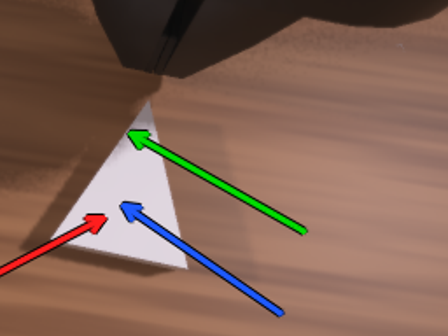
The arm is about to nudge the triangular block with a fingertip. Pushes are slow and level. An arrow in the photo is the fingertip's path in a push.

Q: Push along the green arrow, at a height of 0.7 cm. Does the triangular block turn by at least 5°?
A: Yes
